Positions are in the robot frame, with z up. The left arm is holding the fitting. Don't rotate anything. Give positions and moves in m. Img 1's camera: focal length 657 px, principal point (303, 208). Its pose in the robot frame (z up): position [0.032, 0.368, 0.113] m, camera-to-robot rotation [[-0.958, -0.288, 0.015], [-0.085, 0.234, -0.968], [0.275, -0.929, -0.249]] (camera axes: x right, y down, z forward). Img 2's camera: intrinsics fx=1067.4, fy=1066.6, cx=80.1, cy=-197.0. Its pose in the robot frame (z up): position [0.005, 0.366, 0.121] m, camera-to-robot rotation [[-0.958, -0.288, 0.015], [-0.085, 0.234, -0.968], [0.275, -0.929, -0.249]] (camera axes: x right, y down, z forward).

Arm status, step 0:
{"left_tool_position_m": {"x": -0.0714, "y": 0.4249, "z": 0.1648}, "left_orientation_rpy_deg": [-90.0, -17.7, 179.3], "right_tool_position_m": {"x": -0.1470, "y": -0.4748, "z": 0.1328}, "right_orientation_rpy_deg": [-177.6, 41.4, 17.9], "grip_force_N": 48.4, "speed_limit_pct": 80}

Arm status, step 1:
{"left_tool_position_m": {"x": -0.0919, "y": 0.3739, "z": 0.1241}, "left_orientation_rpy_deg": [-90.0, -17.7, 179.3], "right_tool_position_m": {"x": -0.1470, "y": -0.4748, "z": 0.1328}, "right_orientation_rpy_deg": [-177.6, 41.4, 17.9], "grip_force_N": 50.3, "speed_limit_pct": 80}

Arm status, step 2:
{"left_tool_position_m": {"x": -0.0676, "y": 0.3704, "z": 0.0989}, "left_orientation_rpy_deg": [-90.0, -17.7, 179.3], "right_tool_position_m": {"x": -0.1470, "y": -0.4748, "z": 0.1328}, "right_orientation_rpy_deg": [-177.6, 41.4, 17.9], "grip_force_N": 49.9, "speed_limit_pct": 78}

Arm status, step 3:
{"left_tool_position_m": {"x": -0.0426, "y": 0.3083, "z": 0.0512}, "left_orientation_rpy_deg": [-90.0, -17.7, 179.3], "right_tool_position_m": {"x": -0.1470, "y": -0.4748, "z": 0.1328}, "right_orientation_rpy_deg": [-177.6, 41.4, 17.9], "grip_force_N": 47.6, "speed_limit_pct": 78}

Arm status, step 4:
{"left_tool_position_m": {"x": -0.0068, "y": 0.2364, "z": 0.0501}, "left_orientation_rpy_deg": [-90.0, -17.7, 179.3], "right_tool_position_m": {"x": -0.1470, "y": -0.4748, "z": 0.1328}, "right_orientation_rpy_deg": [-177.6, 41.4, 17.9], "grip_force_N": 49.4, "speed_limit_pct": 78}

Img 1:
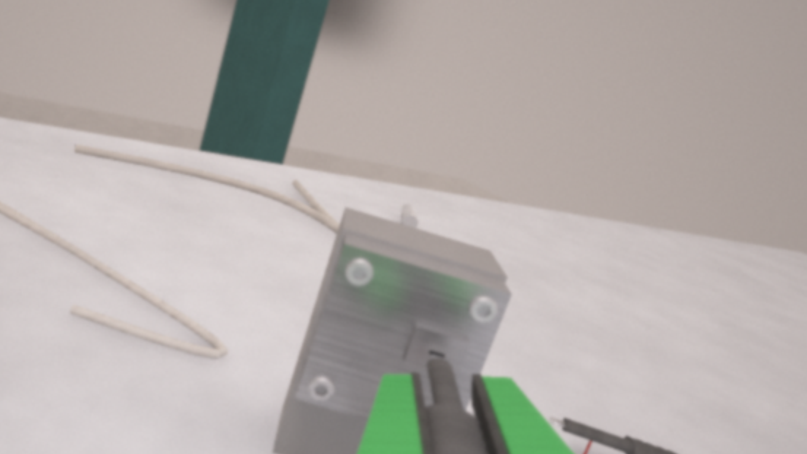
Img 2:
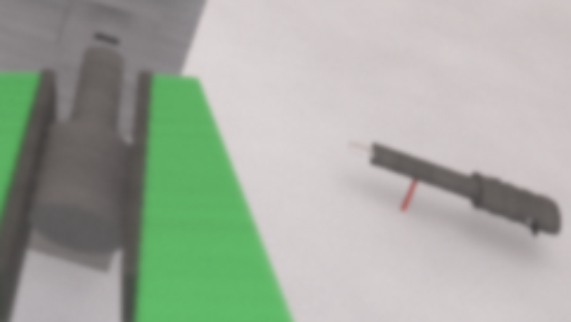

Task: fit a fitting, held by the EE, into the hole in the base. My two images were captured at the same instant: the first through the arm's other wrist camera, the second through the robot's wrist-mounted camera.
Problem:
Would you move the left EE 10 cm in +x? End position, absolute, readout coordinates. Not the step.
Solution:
{"x": 0.0932, "y": 0.2364, "z": 0.0501}
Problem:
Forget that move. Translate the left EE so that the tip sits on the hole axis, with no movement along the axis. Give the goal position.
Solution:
{"x": -0.0067, "y": 0.2364, "z": 0.0502}
